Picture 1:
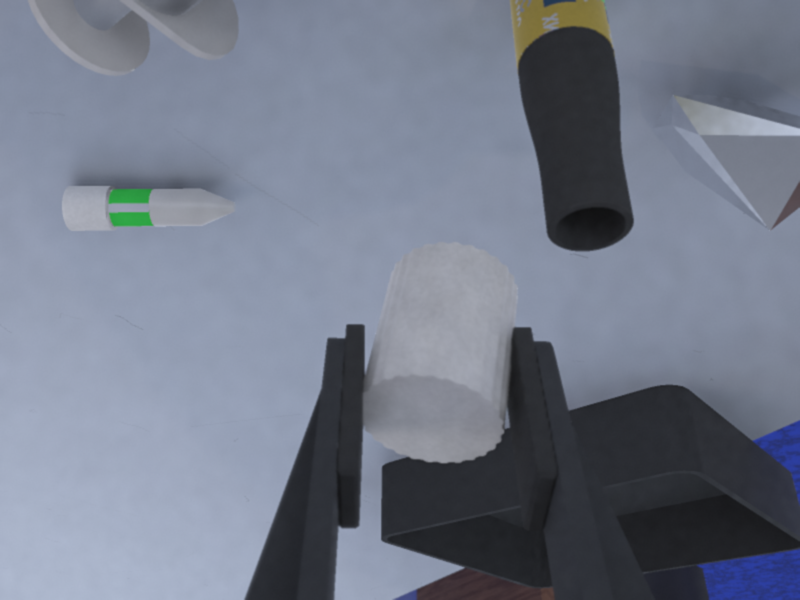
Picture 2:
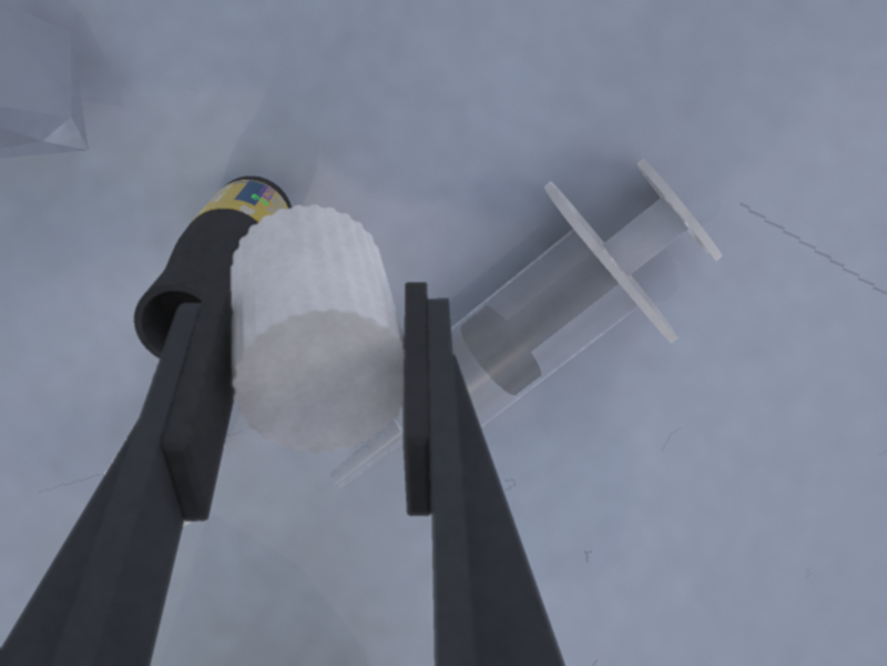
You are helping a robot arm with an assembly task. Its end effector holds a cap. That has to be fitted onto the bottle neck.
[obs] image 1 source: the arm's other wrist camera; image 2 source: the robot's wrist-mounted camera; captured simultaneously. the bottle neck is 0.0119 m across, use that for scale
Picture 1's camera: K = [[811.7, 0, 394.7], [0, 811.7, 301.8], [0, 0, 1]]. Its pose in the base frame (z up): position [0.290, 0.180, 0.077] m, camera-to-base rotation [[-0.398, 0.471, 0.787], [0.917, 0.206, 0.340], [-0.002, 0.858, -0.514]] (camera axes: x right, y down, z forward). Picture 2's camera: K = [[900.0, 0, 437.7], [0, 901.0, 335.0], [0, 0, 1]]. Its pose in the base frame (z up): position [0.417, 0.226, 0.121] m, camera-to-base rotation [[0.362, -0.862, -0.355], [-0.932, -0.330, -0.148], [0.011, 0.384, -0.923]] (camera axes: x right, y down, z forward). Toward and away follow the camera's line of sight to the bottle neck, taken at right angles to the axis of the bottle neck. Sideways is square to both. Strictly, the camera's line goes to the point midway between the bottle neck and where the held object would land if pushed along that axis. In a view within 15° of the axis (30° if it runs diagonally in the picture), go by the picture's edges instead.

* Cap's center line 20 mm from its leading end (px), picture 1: [433, 400]

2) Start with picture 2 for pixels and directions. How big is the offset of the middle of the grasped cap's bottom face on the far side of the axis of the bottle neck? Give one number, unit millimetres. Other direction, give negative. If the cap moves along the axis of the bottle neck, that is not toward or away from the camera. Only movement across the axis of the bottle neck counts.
-17.2

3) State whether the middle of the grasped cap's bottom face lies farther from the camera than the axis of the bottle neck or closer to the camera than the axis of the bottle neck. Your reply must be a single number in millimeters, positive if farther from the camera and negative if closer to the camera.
-17.2
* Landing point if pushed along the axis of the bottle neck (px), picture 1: [452, 261]
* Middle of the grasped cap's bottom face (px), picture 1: [453, 289]
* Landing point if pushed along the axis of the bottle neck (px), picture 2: [312, 260]

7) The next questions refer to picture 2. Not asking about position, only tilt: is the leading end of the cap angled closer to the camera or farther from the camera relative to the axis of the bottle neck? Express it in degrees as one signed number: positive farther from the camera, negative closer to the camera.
-4.7

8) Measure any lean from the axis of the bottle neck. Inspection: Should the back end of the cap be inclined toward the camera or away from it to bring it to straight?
The back end should be inclined 4.7° toward the camera.

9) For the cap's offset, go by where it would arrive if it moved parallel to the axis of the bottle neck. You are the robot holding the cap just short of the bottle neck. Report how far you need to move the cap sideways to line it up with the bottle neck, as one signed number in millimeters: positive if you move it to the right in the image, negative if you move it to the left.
-11.1 mm

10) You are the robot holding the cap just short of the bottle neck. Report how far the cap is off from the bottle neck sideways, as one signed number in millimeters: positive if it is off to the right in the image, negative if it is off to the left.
+11.1 mm
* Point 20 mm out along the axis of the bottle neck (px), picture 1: [609, 356]
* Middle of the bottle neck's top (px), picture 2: [178, 325]
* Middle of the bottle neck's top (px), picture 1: [590, 228]
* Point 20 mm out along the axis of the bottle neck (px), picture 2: [133, 391]
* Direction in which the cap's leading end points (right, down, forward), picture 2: [-0.19, -0.56, 0.81]

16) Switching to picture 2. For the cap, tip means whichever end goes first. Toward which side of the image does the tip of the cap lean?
Left

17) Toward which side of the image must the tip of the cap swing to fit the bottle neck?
Right
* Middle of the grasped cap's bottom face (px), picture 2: [307, 272]

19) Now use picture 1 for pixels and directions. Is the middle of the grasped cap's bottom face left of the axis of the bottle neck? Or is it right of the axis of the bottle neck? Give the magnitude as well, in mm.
Left, 19.9 mm

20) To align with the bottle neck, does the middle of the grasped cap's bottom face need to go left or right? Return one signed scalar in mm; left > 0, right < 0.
-19.9
